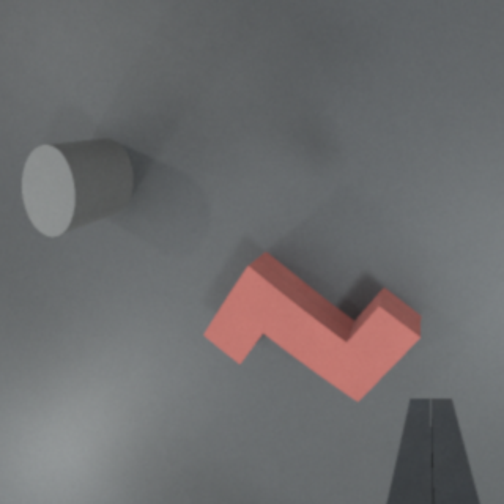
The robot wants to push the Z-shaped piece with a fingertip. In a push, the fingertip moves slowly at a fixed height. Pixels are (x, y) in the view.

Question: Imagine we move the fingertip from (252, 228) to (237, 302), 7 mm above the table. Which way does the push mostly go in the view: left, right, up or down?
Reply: down

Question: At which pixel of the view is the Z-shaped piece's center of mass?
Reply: (310, 327)

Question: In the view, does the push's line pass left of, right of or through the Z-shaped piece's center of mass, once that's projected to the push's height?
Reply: Left of it

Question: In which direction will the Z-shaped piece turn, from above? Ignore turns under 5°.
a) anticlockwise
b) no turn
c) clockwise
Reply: a
